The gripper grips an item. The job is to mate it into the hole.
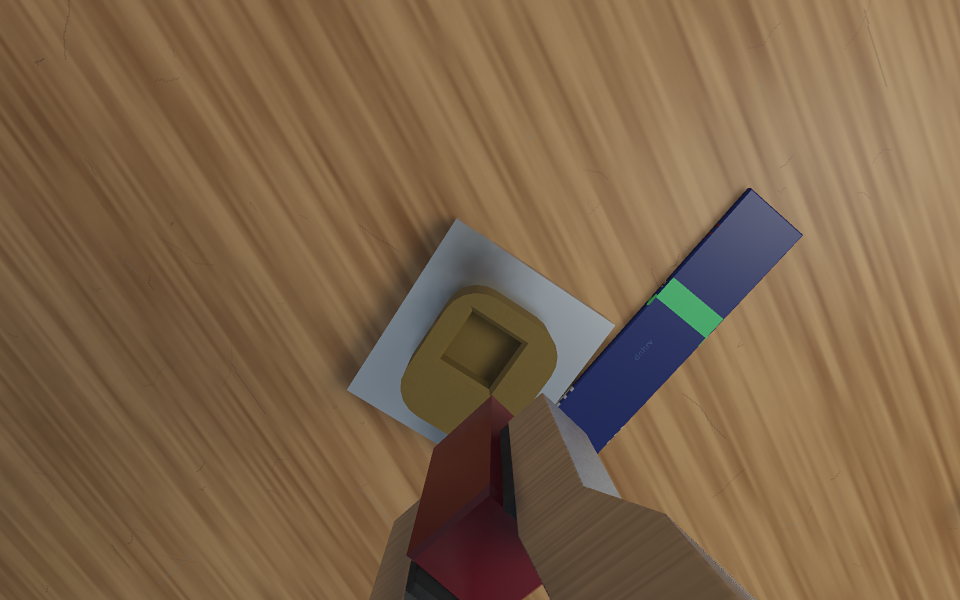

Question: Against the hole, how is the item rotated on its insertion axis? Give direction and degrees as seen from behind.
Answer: Clockwise 11°
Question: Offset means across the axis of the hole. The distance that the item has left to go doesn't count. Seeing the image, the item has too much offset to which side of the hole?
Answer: The right
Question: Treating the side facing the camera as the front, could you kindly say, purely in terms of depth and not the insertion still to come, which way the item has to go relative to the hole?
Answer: Toward the back
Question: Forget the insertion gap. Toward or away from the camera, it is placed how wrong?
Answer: Too much toward the camera
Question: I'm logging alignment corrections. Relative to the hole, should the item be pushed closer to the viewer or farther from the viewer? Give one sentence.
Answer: It should be pushed farther from the viewer.
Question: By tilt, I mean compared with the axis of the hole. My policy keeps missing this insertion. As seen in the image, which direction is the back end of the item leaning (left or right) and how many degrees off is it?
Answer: Left, 2 degrees
